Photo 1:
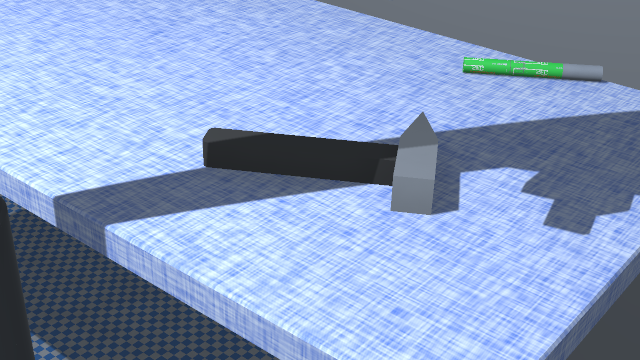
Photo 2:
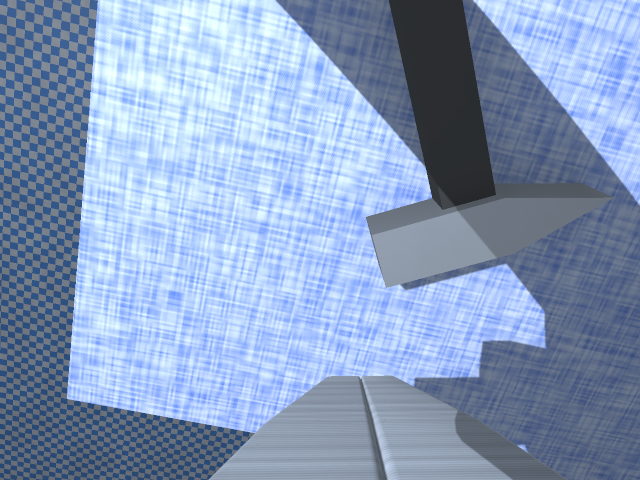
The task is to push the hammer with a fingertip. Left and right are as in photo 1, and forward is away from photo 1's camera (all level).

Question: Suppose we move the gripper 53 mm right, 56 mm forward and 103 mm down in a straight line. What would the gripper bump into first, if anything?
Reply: Nothing
